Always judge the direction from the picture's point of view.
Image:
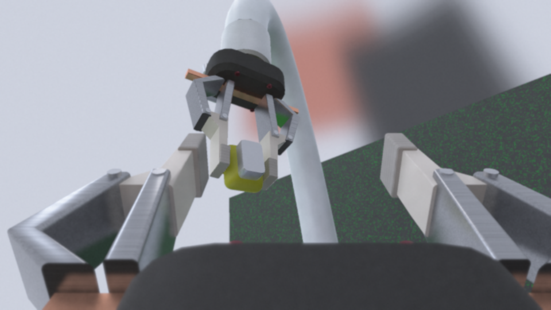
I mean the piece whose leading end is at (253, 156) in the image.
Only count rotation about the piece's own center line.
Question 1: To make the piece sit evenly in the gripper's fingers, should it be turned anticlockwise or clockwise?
Clockwise
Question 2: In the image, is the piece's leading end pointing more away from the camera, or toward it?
Toward
